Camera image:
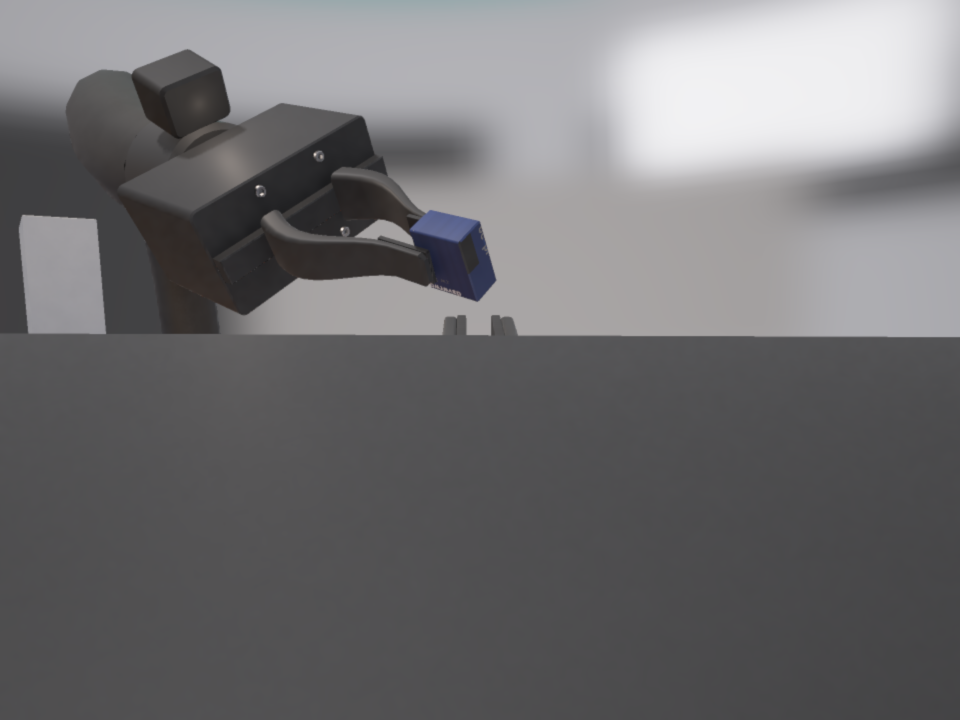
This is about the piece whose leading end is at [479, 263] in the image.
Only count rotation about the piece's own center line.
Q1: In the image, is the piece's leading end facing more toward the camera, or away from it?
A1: toward
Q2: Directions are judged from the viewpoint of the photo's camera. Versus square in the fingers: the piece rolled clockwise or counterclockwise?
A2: counterclockwise
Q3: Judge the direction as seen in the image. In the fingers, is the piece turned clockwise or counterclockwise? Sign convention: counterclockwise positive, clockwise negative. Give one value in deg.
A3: 7
